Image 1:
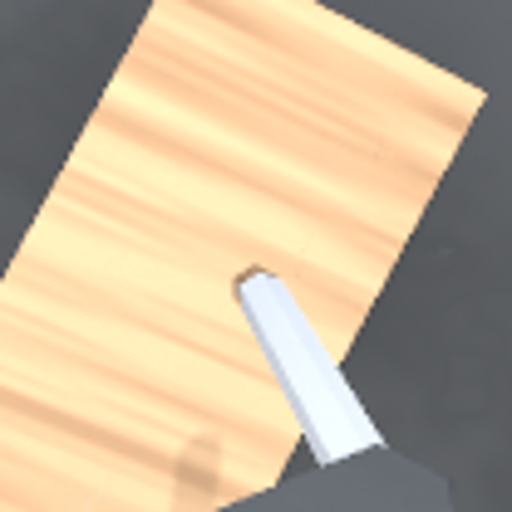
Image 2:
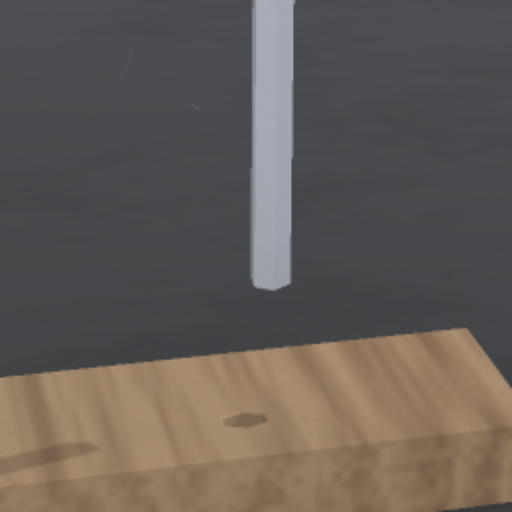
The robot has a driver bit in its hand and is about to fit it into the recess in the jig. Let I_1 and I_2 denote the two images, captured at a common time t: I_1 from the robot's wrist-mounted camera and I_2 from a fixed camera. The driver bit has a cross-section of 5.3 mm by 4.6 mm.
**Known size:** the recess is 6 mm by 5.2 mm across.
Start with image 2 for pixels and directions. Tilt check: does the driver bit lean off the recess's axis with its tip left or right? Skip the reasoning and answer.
left
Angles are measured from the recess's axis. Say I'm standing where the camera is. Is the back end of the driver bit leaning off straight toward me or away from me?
Toward
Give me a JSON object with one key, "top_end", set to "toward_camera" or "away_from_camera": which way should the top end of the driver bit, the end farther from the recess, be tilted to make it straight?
{"top_end": "away_from_camera"}
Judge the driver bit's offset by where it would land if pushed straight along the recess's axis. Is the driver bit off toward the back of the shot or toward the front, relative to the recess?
Toward the back
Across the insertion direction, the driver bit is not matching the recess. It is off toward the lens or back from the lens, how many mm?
Back from the lens, 2 mm.
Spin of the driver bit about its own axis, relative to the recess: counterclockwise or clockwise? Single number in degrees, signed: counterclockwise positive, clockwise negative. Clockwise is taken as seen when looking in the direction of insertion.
0
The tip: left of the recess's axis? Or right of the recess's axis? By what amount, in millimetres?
4 mm right
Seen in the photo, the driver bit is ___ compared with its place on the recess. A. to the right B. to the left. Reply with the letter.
A
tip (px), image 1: (260, 293)
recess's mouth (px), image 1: (255, 289)
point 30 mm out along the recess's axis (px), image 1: (248, 368)
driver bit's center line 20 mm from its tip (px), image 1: (302, 367)
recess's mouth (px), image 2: (244, 419)
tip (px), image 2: (270, 282)
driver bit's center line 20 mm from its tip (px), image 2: (271, 141)
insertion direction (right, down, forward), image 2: [0.00, 0.98, 0.21]
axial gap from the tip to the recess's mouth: 17 mm
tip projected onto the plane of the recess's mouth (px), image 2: (275, 412)
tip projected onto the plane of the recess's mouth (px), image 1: (263, 255)
